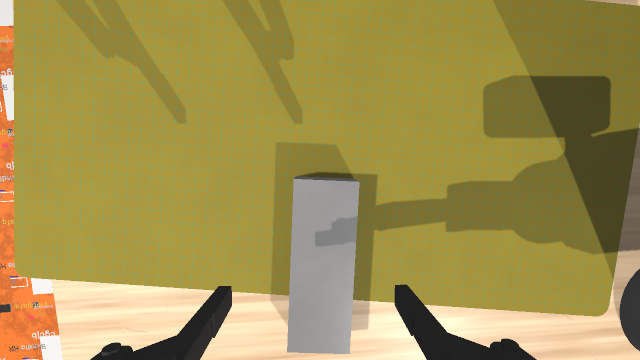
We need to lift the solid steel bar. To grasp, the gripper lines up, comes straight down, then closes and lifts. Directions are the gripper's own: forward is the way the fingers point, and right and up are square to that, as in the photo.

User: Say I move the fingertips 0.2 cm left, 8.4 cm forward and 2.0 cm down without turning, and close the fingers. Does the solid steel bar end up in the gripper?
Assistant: Yes
